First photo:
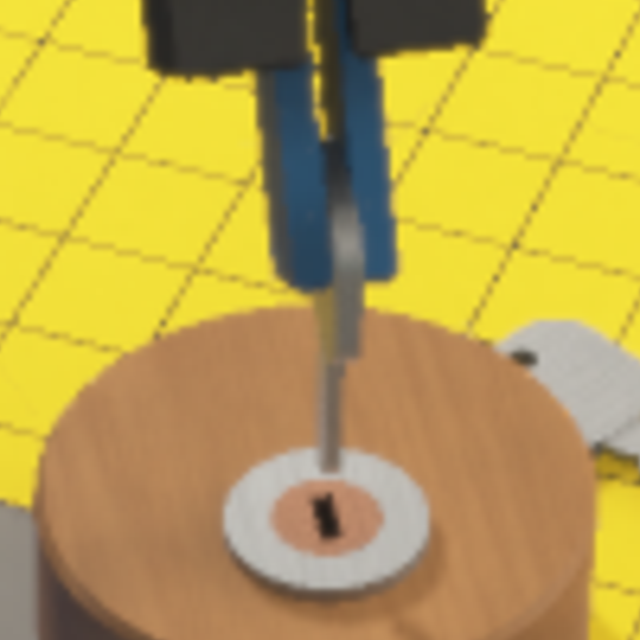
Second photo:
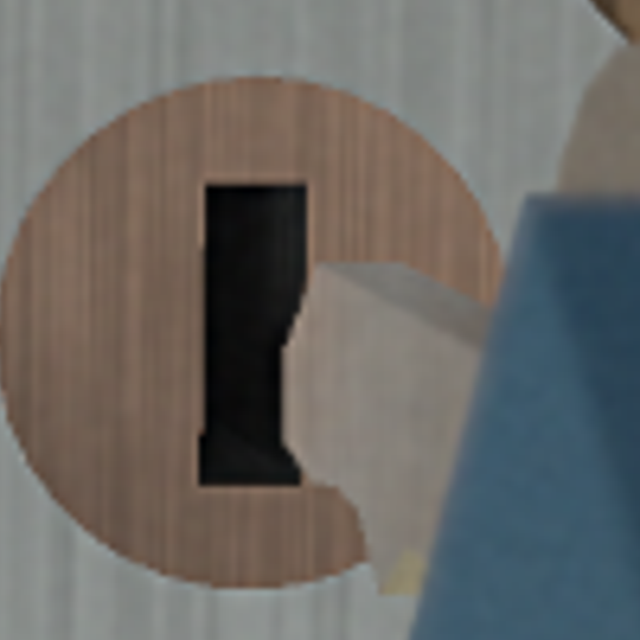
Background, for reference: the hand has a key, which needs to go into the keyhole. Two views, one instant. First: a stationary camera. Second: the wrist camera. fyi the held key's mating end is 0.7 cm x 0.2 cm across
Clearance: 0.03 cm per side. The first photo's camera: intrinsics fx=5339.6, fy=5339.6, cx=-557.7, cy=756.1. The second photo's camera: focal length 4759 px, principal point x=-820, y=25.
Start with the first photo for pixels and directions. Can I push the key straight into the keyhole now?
Yes. It's lined up and straight, so guide it straight in.
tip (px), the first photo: x=327, y=467
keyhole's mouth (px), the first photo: x=326, y=517
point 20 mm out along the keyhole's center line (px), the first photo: x=329, y=390
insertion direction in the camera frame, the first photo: [0.10, 0.69, 0.72]
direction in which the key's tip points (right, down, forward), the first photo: [0.10, 0.69, 0.72]
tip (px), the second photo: x=325, y=394
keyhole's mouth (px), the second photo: x=252, y=334
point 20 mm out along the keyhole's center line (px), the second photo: x=465, y=473
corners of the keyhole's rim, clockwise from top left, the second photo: x=203, y=183, x=307, y=183, x=301, y=484, x=198, y=484
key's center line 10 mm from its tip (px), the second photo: x=438, y=468
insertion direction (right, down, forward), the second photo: [0.00, -0.08, 1.00]
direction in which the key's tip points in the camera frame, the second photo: [0.00, -0.08, 1.00]
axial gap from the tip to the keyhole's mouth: 7.7 mm
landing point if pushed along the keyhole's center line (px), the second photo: x=253, y=346
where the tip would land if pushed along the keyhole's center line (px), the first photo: x=325, y=515
